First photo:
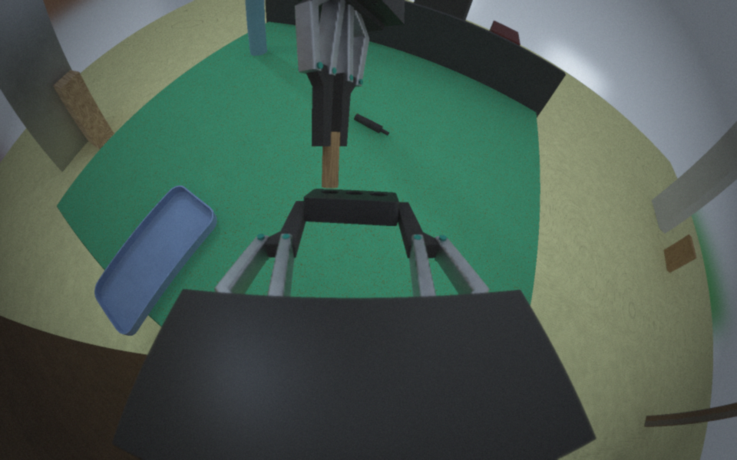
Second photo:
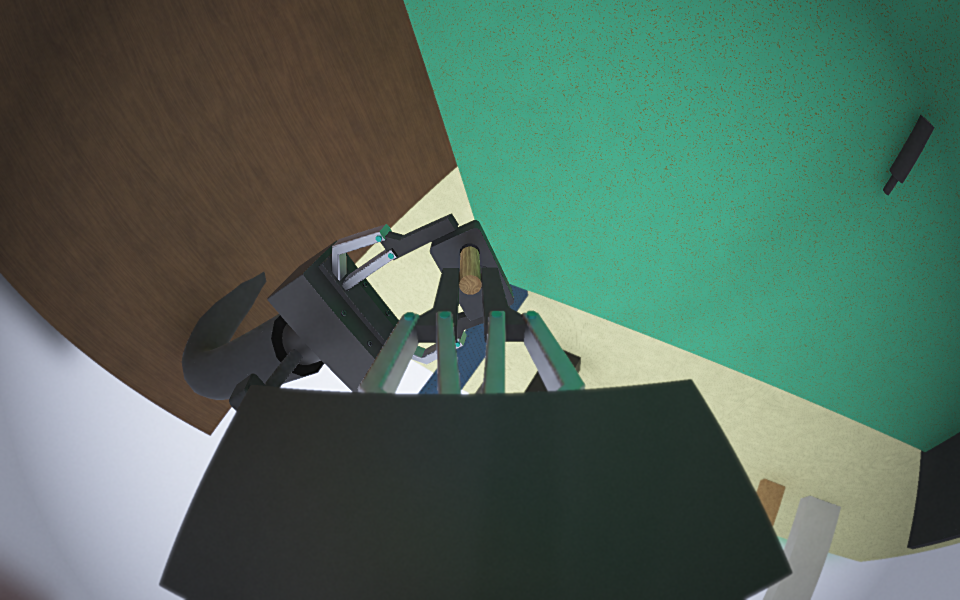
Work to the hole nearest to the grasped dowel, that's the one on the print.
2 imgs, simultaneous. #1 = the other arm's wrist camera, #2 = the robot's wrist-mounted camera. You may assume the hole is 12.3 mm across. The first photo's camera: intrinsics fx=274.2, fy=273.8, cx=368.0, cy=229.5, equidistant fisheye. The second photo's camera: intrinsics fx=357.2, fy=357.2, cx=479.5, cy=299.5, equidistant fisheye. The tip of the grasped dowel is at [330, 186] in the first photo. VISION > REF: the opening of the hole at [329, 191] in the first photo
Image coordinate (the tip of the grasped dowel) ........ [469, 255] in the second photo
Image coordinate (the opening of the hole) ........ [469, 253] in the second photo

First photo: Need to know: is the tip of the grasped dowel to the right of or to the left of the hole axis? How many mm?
0.0 mm
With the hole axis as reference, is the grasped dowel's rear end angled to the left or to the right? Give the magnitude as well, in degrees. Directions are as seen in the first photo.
0°
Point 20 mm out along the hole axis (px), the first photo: [330, 164]
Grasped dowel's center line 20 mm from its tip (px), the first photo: [330, 158]
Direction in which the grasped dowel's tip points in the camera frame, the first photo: [-0.05, 0.95, 0.31]
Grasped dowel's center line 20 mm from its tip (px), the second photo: [470, 269]
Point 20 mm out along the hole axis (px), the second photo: [469, 266]
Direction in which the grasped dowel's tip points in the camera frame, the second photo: [-0.03, -0.52, 0.86]
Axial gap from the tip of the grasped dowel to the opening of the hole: 3.6 mm
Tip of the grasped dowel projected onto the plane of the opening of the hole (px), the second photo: [469, 252]
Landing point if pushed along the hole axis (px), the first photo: [329, 191]
